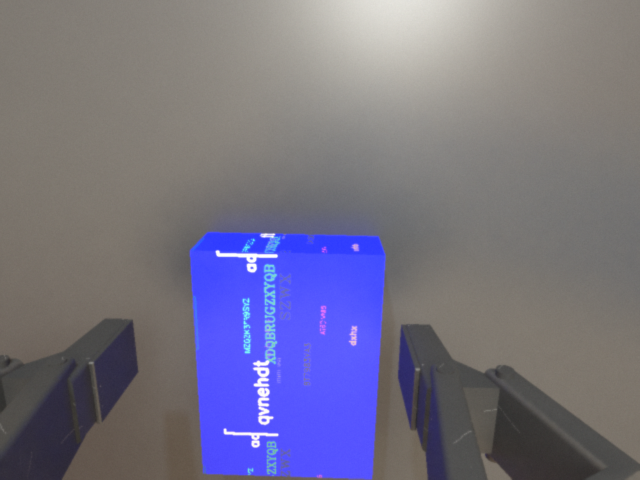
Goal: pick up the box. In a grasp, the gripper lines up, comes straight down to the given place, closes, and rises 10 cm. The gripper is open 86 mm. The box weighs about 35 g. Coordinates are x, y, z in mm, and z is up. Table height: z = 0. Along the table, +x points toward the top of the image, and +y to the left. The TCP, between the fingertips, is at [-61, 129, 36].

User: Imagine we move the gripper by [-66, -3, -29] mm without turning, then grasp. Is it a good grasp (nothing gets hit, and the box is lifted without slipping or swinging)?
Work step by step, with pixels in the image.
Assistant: Open fingertips: [186, 453] and [389, 458]
Their height above the table: 7 mm
Way in: clear.
The fingers overlap it by 16 mm from their tips.
Width at the pads: 64 mm
Once gripped, the pads press on it head-on.
Weight: about 35 g
Center of mass: [290, 356], 44 mm horizontally from the middle of where it's gripped
The pads can hold that.
Answer: Yes
